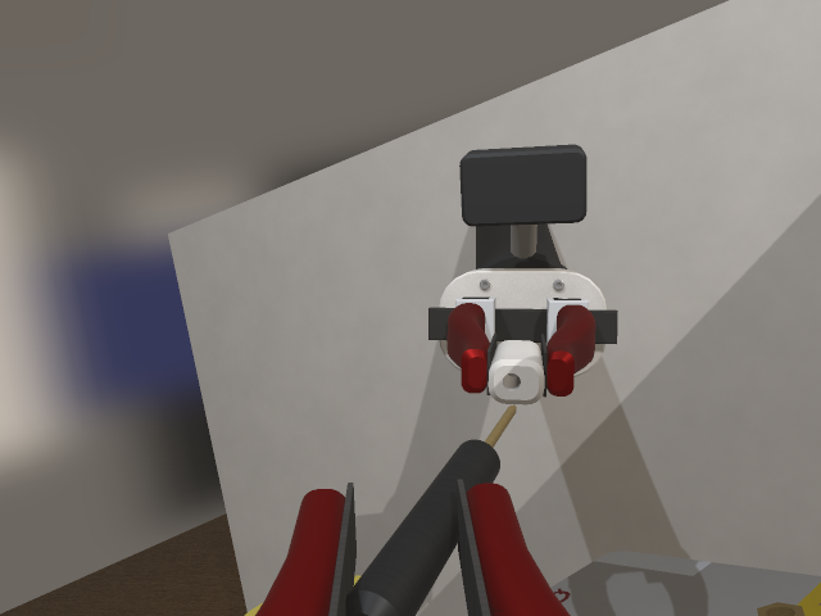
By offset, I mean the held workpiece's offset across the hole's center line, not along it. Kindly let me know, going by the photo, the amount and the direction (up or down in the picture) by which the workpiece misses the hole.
Down, 2 mm
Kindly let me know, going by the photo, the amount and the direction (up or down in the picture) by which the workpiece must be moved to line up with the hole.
Up, 2 mm
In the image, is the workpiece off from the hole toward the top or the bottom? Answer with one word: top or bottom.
bottom
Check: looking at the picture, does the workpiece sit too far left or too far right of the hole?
Too far right
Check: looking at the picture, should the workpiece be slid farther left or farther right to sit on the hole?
Farther left
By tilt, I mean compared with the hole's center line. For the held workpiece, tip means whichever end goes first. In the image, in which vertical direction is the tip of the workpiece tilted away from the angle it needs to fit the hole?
Up
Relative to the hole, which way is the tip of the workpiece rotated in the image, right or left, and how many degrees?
Right, 13 degrees
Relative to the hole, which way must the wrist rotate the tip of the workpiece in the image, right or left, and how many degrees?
Left, 13 degrees
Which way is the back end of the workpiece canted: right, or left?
It's canted left.
